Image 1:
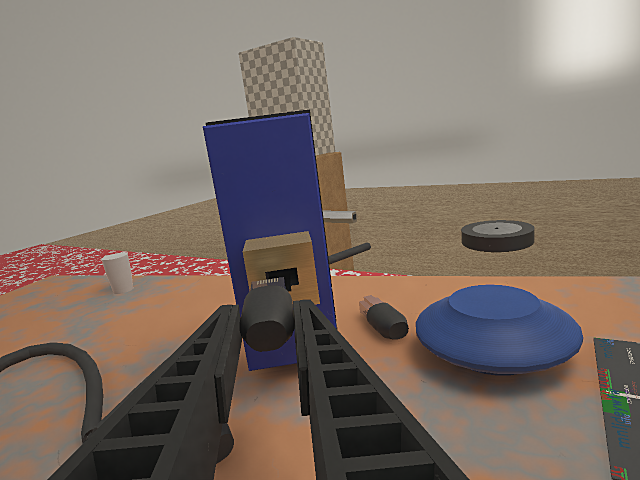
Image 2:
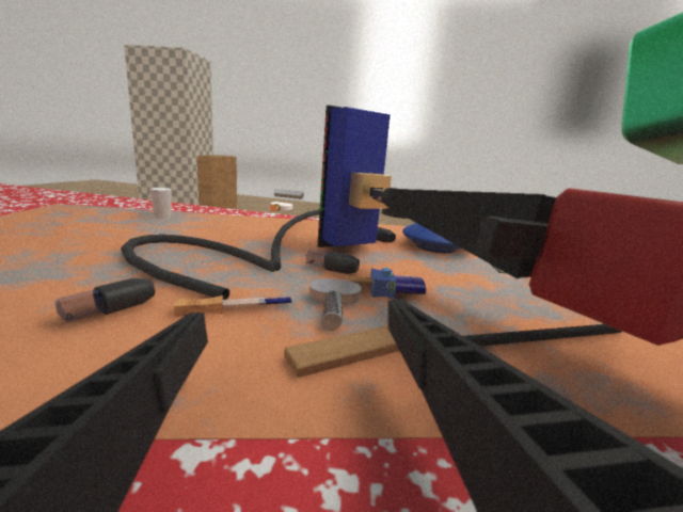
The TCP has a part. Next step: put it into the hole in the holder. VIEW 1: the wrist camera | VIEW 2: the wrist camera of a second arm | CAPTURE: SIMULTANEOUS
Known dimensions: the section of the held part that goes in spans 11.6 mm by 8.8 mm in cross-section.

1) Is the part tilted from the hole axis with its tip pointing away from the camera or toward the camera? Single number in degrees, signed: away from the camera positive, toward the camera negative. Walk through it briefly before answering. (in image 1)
If it were straight, the part would be seen about 20° from end-on
It's seen about 20° from end-on
Its tail end leans 20 - 20 = 0°
Answer: 0

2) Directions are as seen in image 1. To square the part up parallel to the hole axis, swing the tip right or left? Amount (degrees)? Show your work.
Tip at (269, 287)
30 mm back along its center line: (267, 323)
If it were straight, that would be at (267, 323)
The difference has a component of 0.0 px right
At about 3.44 px/mm, that's 0.0 / 3.44 = 0.0 mm
Its tail end leans asin(0.0 / 30) = 0° that way
Answer: 0 degrees

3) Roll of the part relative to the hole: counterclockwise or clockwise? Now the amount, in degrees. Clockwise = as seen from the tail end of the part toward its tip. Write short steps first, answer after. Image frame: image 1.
Across its tip, its midline runs from (253, 290) to (285, 285)
Matched to the hole, that would run from (253, 290) to (285, 285)
So it's rolled about 0°
Answer: 0 degrees
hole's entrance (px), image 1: (282, 278)
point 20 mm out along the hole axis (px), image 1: (282, 297)
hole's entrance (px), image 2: (376, 192)
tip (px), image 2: (377, 193)
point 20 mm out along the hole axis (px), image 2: (392, 196)
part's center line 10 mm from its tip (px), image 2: (385, 195)
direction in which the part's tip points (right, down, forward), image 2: [-0.50, -0.30, 0.81]
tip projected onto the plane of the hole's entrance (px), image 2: (371, 191)
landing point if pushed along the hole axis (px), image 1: (269, 279)

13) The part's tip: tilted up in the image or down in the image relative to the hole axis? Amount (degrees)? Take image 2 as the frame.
0 degrees
